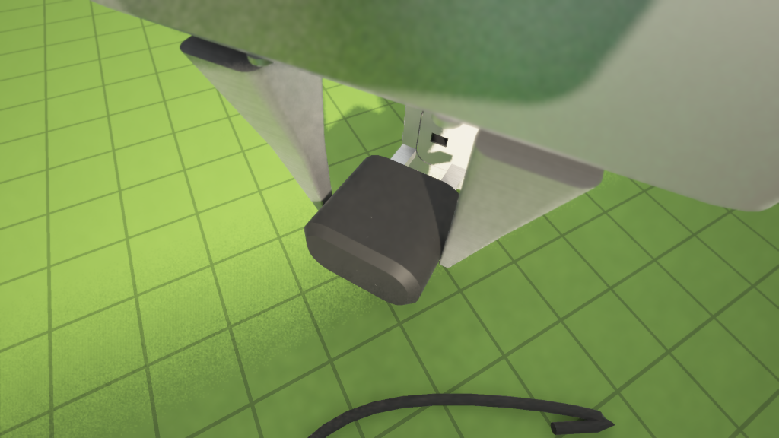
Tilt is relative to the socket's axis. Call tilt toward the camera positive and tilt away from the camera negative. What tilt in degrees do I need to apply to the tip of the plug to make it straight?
+4°
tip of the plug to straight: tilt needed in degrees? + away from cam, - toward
-4°
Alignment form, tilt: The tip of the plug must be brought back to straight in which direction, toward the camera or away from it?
The tip must be brought back 4° toward the camera.
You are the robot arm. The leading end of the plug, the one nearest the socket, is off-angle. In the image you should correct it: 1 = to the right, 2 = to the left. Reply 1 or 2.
2
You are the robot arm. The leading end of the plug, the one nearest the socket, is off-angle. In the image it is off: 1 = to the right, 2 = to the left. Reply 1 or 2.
1
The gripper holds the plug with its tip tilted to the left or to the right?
The tip is tilted to the right.
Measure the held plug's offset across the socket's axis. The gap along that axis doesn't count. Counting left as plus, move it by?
-9 mm
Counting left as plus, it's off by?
9 mm
